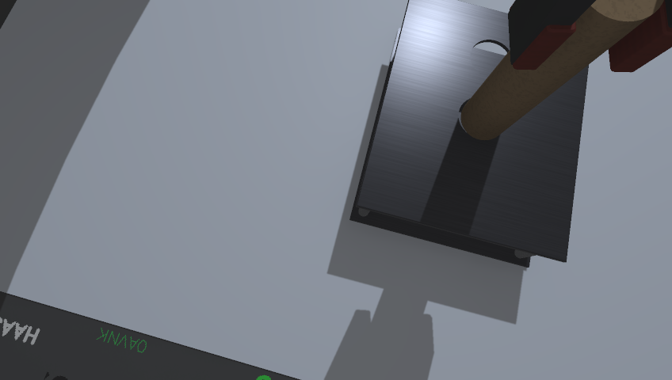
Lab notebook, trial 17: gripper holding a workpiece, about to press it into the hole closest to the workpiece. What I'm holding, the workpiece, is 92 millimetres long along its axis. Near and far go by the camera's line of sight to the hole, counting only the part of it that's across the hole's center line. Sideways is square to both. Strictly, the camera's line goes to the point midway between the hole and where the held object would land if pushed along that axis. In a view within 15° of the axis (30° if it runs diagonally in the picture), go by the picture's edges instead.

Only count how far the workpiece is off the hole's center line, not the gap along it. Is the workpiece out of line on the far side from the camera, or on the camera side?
On the camera side, 1 mm.
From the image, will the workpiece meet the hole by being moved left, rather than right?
Yes
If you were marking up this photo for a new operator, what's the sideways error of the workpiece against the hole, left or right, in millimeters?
Right, 1 mm
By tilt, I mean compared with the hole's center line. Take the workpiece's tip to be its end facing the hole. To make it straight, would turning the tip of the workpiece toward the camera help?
Yes
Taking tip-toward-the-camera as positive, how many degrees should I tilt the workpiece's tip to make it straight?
5 degrees
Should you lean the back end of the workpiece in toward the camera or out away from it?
away
